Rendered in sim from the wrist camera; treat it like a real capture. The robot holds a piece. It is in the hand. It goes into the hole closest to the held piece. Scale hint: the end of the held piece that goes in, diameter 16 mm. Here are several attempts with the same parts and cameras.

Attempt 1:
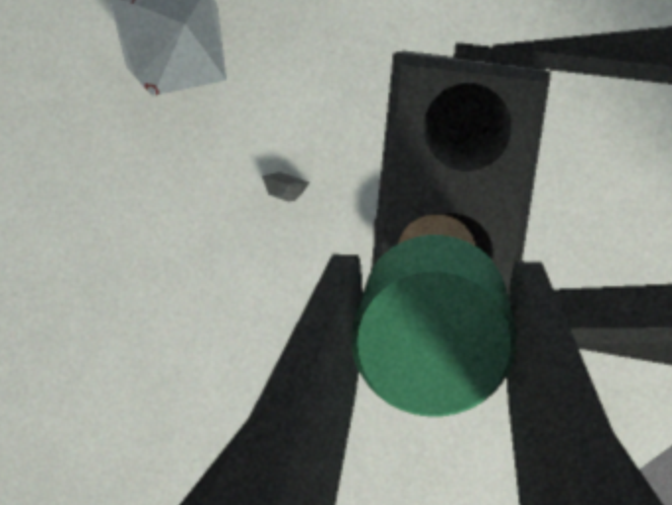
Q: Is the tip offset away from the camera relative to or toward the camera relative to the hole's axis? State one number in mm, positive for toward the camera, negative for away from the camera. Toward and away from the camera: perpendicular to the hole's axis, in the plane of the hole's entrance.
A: 1
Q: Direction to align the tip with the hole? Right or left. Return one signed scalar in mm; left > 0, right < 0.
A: -3
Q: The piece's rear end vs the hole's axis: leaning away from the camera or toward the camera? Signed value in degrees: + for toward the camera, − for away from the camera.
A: 0
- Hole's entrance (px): (451, 254)

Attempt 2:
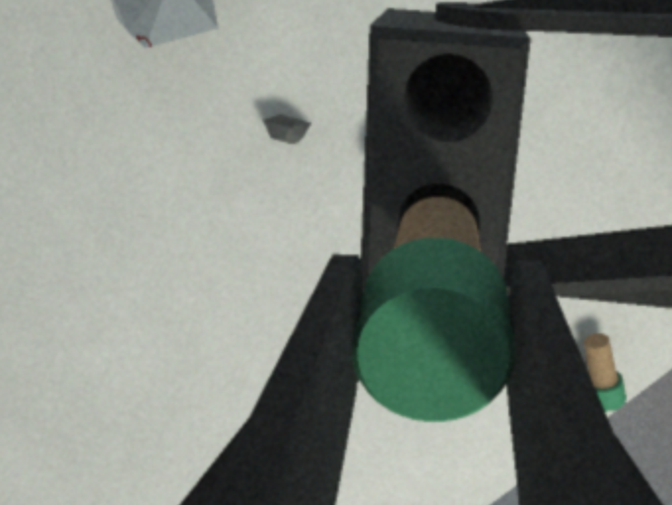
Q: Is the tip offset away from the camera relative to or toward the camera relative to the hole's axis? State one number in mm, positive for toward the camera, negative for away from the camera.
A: 0
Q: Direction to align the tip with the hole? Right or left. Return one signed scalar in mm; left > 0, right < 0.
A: 0
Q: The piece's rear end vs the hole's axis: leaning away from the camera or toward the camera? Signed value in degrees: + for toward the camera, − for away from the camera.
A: 0
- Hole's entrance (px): (438, 223)

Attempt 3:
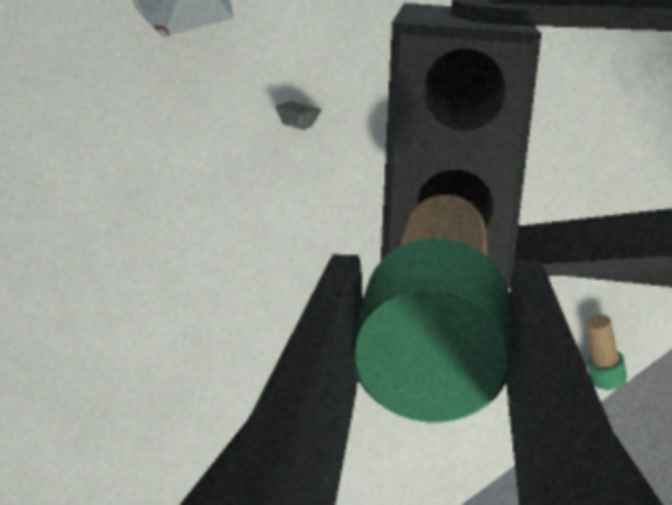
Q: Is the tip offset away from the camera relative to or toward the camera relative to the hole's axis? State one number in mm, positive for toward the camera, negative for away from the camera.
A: 1
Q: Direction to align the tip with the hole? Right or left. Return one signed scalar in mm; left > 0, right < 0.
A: -2
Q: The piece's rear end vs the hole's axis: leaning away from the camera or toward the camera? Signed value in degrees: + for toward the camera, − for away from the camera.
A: 0
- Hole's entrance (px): (454, 206)

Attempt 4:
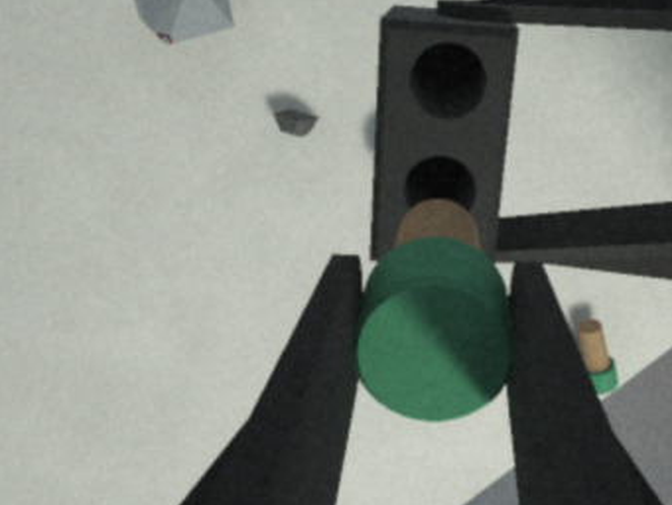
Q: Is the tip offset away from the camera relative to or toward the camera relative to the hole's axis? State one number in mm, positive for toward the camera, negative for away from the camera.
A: 0
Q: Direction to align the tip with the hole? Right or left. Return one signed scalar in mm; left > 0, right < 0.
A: 0
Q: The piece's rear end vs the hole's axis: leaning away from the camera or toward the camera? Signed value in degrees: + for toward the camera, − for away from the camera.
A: 0
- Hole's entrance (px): (439, 191)
